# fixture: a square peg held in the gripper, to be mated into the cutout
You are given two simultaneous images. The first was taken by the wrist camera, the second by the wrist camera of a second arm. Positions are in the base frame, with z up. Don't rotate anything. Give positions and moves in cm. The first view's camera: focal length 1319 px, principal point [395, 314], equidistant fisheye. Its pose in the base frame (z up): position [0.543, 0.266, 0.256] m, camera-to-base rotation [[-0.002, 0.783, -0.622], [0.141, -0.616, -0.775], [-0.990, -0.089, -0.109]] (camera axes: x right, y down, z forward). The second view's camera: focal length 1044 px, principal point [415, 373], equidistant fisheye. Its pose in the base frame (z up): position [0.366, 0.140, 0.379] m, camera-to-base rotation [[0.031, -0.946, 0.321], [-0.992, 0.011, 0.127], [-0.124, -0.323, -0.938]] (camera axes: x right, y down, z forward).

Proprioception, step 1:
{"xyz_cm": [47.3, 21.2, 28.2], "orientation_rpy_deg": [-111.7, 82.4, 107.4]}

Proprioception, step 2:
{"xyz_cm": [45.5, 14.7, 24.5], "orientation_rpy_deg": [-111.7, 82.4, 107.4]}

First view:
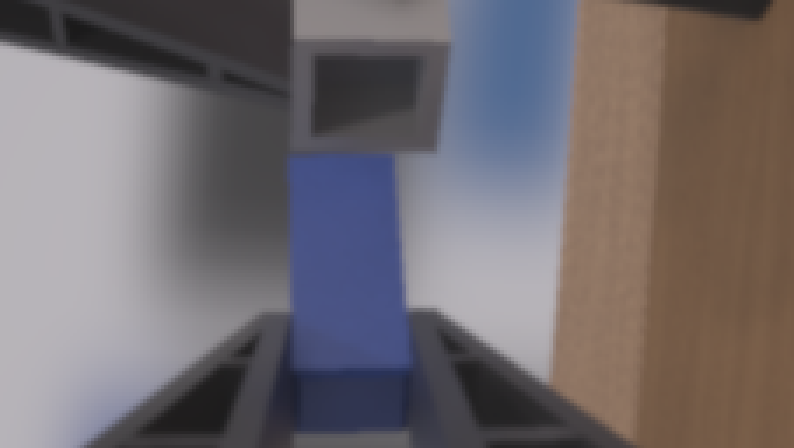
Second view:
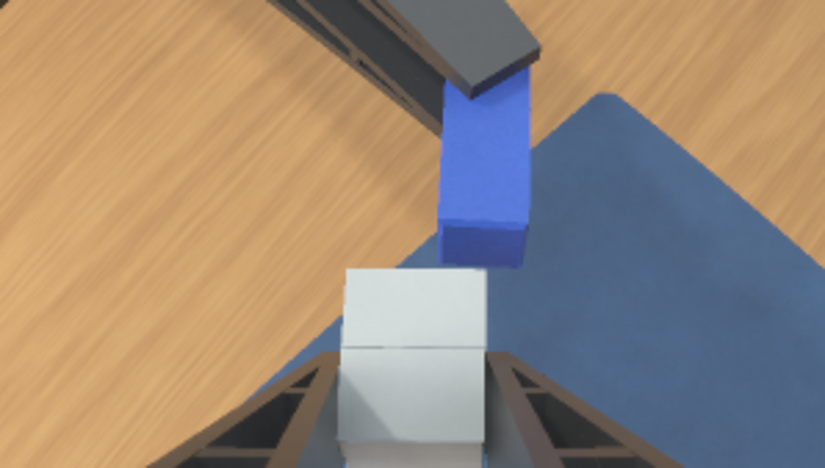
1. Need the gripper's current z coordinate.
24.5 cm

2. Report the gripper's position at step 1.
[47.3, 21.2, 28.2]
